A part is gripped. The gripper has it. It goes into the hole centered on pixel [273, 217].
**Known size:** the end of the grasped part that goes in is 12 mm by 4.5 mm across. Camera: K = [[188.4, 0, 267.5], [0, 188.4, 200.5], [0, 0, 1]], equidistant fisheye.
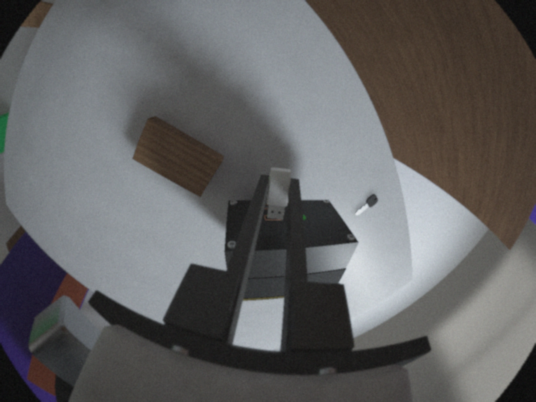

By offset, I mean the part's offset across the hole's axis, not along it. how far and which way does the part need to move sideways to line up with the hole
1.8 mm left

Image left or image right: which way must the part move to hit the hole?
Image left

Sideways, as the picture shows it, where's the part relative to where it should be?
Too far right

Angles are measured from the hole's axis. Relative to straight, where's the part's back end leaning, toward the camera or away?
It's leaning away from the camera.

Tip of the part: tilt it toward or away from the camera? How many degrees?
Away, 8°

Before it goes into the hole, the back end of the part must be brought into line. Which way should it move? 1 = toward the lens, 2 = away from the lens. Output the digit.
1

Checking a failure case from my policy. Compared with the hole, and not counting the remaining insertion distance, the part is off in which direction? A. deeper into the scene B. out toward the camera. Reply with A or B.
B
